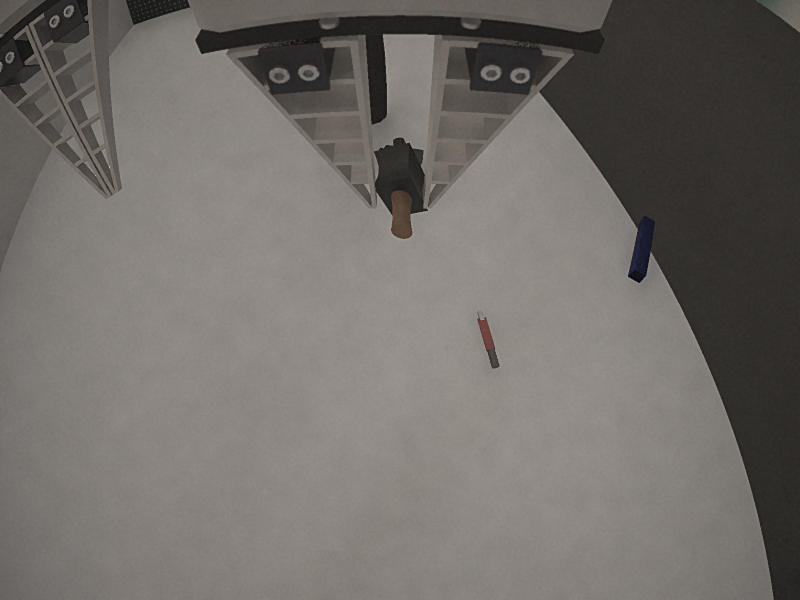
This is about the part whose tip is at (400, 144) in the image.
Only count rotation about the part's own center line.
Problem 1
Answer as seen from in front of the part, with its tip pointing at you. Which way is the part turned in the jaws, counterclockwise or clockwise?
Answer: clockwise
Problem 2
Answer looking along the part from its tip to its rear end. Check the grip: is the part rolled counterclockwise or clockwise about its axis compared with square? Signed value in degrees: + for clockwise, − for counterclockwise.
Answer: 19.0
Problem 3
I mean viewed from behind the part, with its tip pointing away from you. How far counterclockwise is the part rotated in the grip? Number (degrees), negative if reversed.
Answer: 19.0
